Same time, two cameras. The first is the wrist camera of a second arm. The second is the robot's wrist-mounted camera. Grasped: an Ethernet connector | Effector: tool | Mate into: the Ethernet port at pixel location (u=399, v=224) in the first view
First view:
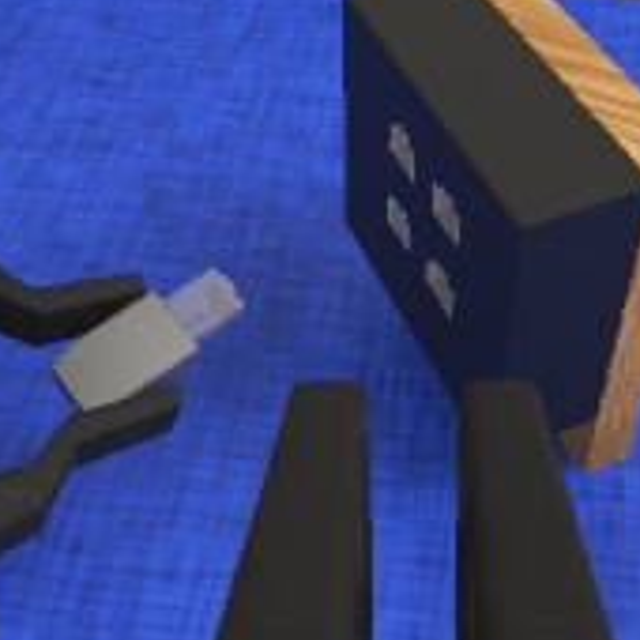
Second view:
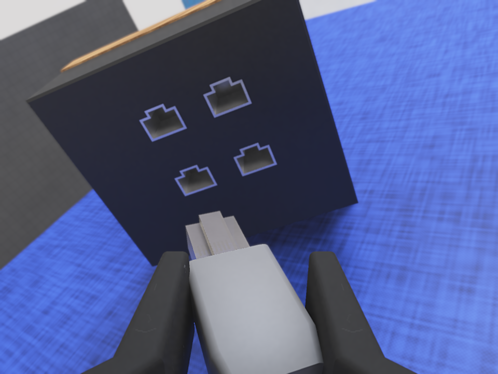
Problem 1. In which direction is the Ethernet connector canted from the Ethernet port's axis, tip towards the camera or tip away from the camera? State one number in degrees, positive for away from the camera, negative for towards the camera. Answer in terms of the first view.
9
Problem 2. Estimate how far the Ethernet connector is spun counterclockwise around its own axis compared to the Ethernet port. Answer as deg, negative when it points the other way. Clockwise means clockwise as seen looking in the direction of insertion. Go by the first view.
-22
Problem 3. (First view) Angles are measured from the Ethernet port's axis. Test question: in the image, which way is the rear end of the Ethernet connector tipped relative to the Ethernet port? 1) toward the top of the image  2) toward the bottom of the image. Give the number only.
2
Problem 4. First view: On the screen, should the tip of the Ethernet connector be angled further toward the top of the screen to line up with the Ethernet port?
No
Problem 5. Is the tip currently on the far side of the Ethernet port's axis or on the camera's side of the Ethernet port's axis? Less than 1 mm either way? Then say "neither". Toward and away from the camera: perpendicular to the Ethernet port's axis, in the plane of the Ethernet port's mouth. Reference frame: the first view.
camera's side
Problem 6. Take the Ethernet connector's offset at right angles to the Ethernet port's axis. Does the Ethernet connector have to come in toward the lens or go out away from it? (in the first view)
out
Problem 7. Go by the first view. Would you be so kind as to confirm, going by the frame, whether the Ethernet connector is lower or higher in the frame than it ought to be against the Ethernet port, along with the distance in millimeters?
Lower, 3 mm
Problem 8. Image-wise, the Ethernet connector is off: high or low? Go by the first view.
Low
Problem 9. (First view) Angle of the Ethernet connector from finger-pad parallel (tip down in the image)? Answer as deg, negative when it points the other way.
-19
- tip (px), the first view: (228, 290)
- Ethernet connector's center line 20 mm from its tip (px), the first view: (156, 339)
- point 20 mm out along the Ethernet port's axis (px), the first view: (329, 245)
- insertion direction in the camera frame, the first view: [0.90, -0.27, 0.34]
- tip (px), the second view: (210, 231)
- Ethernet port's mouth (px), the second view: (196, 181)
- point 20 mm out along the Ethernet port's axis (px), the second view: (189, 213)
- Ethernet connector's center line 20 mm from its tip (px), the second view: (235, 290)
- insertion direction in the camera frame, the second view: [-0.01, -0.56, 0.83]
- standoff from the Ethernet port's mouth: 52 mm
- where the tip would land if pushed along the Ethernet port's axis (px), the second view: (221, 135)
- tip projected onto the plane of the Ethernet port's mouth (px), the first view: (429, 228)
